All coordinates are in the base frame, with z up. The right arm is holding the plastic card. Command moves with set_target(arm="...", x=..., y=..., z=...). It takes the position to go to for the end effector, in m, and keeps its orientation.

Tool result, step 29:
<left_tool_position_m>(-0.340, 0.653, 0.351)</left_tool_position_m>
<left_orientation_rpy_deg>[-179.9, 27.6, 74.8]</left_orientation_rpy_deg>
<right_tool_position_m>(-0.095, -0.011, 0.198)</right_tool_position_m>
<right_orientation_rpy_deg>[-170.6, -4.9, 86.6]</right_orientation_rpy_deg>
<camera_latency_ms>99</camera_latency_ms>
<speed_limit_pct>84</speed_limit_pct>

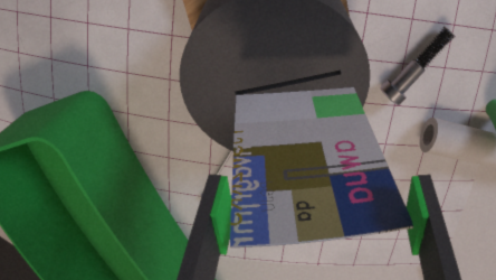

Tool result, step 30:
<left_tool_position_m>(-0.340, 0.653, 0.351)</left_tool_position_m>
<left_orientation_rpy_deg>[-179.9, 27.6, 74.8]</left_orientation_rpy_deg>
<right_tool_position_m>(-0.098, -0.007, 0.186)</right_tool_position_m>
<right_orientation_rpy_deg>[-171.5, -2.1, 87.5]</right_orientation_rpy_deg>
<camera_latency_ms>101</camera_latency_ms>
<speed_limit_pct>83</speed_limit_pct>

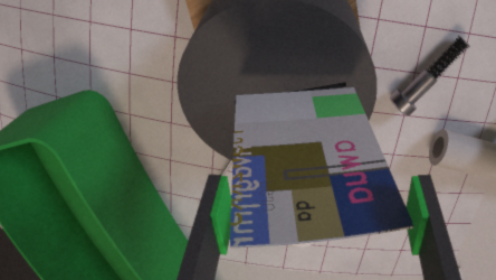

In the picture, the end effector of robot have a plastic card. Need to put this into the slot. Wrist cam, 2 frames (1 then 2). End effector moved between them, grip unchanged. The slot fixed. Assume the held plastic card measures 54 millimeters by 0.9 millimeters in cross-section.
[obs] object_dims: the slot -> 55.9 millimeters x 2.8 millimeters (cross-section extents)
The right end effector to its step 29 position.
set_target(arm="right", x=-0.095, y=-0.011, z=0.198)
